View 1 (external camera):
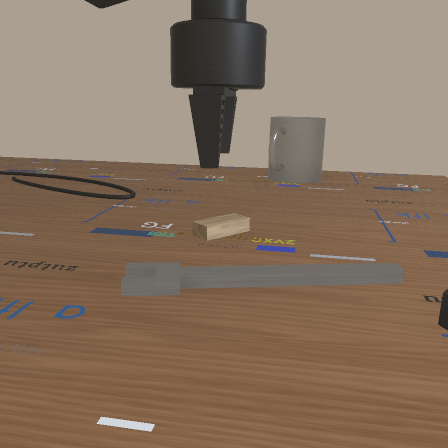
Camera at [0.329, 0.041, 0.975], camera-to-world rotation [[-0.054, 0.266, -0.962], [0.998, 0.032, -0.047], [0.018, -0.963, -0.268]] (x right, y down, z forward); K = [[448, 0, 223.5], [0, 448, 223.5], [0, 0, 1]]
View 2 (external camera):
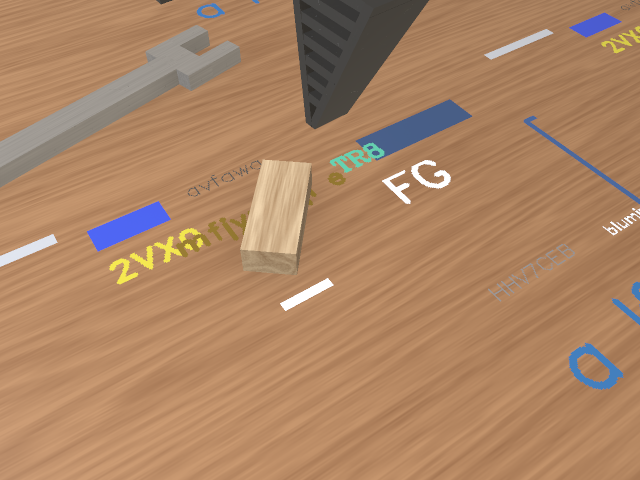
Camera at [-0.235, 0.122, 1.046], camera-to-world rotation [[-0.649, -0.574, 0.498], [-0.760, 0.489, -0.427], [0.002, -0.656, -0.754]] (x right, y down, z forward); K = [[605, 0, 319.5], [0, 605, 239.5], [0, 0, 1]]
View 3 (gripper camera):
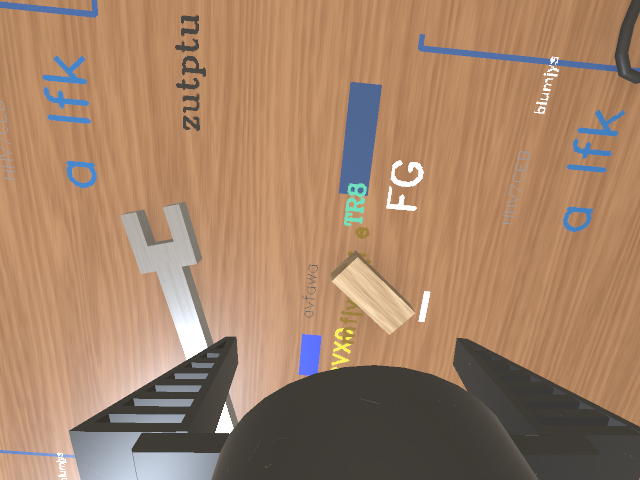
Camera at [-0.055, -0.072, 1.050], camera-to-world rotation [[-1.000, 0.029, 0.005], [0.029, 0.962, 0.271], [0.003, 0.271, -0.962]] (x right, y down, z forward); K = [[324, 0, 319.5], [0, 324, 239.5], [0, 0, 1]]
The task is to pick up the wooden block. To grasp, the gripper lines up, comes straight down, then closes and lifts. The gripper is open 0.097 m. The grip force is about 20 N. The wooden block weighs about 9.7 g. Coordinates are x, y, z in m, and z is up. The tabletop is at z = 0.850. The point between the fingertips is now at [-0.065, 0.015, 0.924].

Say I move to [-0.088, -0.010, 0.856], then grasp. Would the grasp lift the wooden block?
No.

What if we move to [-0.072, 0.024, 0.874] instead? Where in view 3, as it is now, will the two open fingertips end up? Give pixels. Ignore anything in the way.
[270, 313] and [431, 315]

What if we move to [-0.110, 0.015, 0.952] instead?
[342, 392] and [609, 394]

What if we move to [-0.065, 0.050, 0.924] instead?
[244, 415] and [448, 416]

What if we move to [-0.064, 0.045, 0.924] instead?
[242, 406] and [447, 407]
